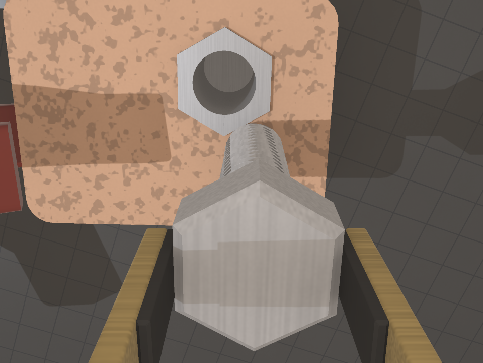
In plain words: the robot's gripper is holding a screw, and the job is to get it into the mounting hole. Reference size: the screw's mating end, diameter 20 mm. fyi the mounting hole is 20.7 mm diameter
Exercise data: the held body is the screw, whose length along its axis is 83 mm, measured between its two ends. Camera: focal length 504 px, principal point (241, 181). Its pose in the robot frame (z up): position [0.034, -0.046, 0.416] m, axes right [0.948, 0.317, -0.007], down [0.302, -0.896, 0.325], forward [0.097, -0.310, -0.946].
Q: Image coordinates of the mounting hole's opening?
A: (224, 83)
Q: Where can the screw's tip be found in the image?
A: (253, 150)
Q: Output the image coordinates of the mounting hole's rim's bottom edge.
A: (224, 114)
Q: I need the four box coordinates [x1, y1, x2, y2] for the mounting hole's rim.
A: [192, 50, 255, 114]
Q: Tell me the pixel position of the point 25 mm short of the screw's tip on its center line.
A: (254, 174)
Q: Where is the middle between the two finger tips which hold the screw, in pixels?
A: (255, 252)
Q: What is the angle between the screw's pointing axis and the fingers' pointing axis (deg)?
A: 1.4
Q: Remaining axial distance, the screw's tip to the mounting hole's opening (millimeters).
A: Can't tell exactly when looking along the axis: probably 0 to 3 mm. A side view would settle it.
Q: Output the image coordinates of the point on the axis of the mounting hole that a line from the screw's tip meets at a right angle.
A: (224, 83)
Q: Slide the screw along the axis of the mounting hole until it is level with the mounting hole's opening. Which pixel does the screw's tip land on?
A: (253, 150)
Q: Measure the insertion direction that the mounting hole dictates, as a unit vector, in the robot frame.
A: [0.00, 0.00, -1.00]
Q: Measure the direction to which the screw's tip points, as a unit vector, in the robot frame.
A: [0.01, 0.01, -1.00]
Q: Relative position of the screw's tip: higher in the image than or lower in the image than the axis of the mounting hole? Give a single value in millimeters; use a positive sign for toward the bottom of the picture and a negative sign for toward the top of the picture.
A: +22.4
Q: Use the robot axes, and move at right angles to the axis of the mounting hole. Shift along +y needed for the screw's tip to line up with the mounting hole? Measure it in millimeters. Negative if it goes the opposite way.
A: +18.2
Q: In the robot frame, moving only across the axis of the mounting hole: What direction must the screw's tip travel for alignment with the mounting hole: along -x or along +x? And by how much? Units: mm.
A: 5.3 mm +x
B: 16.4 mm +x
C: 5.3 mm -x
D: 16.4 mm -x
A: D
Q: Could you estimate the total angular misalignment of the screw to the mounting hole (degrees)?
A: 0.8
